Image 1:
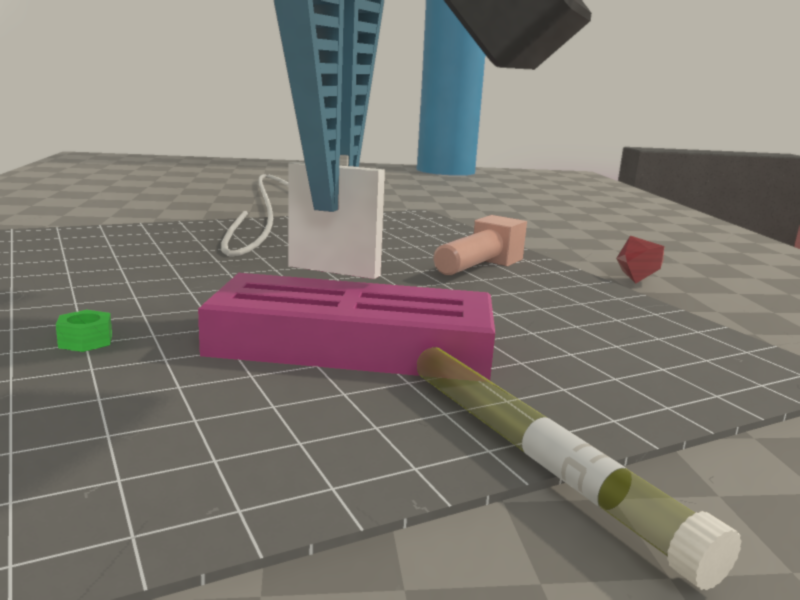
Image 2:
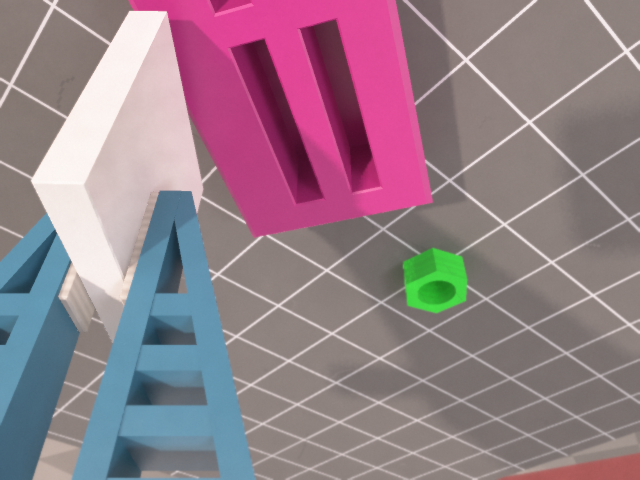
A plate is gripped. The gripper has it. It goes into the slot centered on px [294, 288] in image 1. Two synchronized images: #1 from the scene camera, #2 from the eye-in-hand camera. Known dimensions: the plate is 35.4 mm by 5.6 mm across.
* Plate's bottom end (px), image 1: [333, 271]
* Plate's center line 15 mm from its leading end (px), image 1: [334, 231]
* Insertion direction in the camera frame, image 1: [-0.05, 0.95, 0.32]
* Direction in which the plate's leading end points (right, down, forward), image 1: [-0.04, 0.95, 0.29]
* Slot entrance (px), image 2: [282, 133]
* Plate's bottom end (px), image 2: [171, 111]
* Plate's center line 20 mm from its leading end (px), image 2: [143, 188]
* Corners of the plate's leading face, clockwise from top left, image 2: [130, 10], [167, 10], [203, 188], [175, 187]
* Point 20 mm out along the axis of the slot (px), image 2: [275, 206]
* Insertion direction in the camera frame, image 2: [0.01, -0.72, 0.69]
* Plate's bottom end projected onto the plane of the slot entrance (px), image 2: [174, 101]
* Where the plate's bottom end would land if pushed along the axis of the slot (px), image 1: [333, 278]
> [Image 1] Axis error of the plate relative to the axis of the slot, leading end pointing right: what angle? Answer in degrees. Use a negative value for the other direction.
0
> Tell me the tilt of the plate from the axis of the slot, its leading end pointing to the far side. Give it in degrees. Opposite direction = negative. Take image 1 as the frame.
-2
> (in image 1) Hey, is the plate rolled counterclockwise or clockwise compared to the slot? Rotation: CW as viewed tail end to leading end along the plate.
Clockwise
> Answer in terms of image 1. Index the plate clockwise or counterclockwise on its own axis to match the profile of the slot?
Counterclockwise
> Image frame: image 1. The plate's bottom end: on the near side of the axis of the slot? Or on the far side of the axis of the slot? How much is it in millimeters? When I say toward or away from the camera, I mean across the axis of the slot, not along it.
14 mm to the far side
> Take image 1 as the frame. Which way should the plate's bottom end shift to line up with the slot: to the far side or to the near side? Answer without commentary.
Near side
